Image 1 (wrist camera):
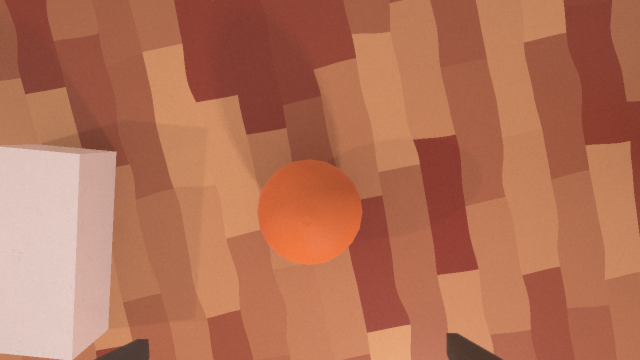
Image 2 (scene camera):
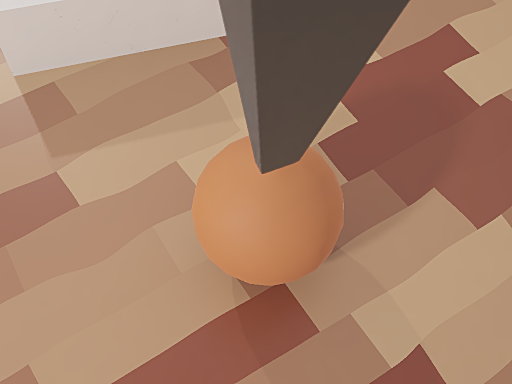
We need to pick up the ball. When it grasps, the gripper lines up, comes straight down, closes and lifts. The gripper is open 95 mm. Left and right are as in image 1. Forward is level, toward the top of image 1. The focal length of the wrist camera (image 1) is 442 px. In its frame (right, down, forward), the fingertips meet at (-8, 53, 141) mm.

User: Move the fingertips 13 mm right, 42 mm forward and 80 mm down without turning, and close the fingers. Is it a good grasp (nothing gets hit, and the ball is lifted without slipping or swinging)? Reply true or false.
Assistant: false

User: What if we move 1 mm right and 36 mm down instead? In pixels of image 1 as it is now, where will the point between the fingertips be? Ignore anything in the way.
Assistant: (306, 303)

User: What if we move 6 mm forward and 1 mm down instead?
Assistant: (296, 326)

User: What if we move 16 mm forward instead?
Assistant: (296, 297)

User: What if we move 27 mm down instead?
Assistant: (301, 312)

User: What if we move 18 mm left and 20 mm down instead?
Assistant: (250, 319)

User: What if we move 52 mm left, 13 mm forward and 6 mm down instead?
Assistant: (141, 298)
